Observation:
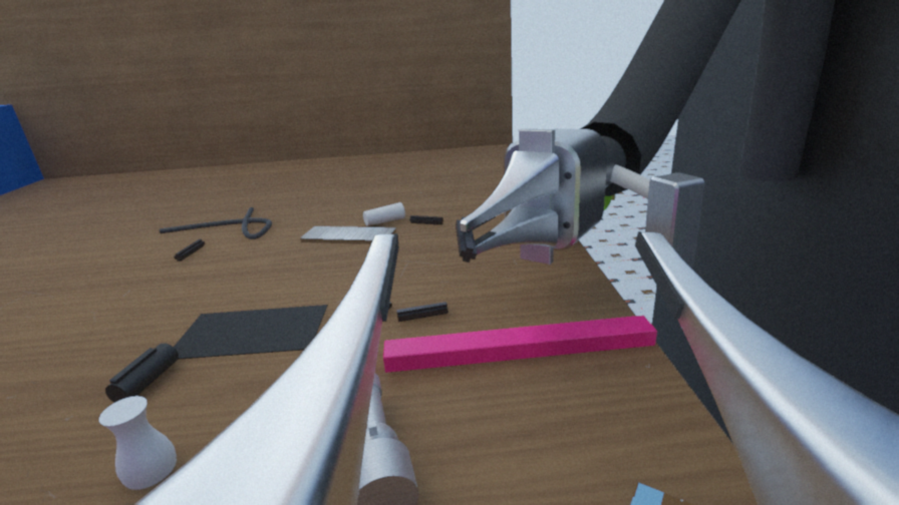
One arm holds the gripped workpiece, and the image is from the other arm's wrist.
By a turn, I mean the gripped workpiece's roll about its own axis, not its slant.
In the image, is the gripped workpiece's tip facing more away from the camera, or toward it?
toward
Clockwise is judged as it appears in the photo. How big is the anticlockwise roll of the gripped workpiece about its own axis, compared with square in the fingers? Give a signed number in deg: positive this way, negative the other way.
-18
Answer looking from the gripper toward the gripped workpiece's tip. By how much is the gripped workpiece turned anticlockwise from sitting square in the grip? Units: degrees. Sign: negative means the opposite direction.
18
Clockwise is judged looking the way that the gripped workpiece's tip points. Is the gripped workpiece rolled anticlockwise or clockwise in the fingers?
anticlockwise
